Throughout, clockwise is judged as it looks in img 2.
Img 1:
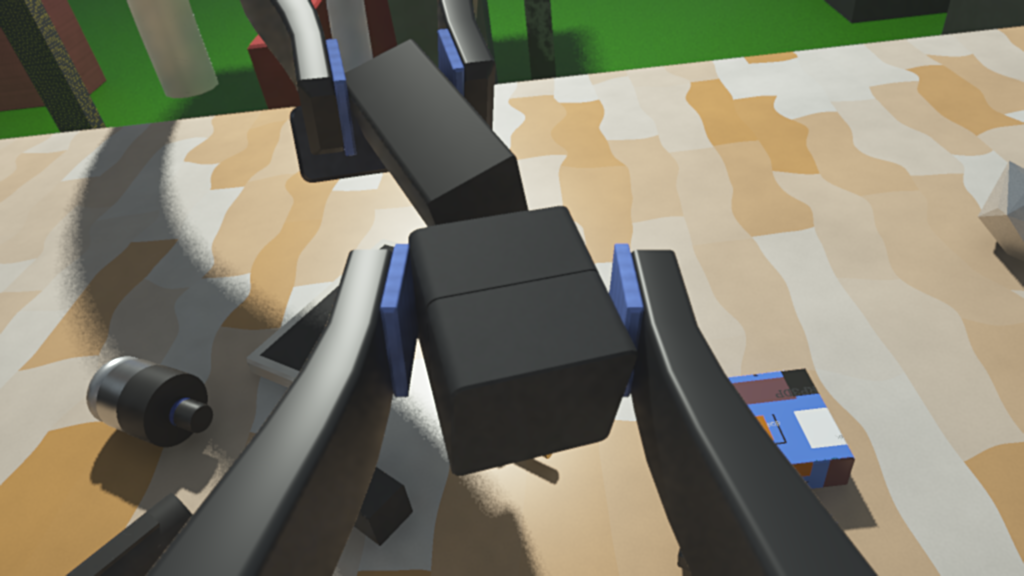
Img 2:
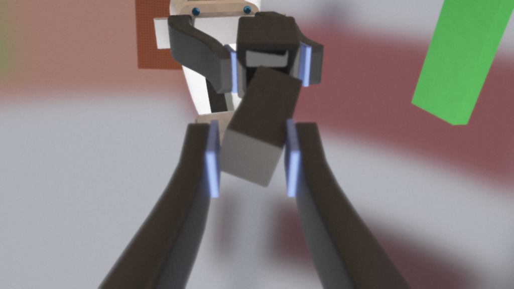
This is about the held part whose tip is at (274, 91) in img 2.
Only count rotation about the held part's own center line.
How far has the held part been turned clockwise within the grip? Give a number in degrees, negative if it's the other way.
15
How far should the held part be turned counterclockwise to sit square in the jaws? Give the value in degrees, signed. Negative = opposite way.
15
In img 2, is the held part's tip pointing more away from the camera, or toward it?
away
